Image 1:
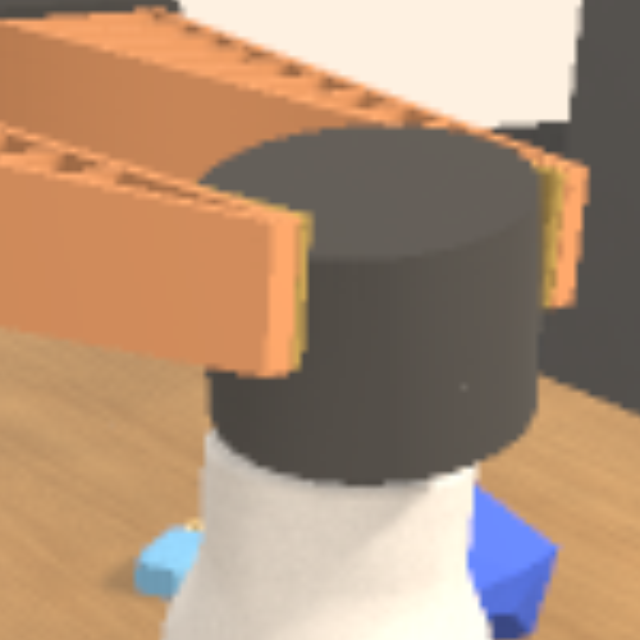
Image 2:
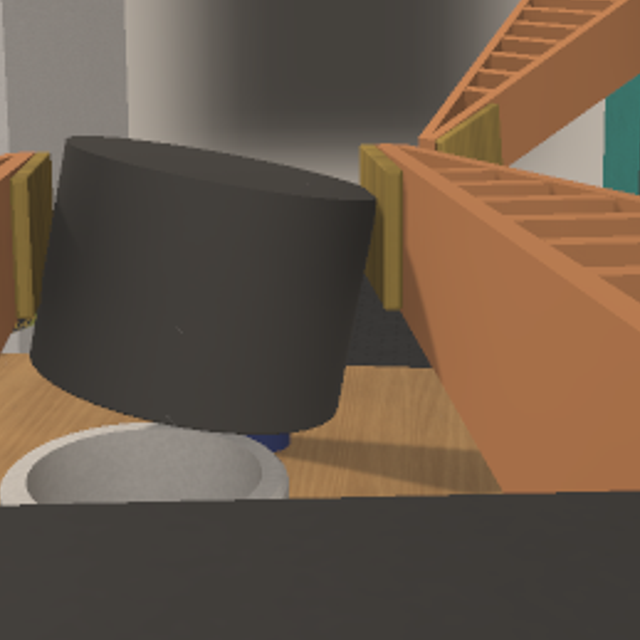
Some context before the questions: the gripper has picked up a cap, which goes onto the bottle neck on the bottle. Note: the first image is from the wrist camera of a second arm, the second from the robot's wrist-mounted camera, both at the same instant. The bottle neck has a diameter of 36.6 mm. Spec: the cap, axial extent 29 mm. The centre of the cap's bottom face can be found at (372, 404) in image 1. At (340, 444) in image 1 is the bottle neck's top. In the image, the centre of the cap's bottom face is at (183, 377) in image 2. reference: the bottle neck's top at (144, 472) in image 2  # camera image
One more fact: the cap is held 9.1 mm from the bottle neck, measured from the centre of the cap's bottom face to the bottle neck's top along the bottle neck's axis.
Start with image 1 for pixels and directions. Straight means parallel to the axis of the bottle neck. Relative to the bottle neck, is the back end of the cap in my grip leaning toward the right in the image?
No
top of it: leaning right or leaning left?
left
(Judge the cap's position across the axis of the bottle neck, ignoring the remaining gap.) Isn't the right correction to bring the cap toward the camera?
No
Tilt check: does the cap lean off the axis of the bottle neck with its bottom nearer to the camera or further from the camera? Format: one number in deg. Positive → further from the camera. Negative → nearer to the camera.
10.6
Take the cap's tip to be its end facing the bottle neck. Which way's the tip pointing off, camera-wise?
Away from the camera.
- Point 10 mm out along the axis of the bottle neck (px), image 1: (345, 372)
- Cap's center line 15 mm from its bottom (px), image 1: (369, 296)
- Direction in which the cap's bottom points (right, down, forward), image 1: [0.06, 0.82, 0.56]
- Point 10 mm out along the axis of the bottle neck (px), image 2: (142, 397)
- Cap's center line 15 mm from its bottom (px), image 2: (203, 269)
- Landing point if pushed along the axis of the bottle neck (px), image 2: (185, 442)
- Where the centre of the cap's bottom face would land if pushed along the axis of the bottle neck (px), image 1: (367, 471)
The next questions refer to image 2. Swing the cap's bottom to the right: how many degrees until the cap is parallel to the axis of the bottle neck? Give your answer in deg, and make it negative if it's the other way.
11.7
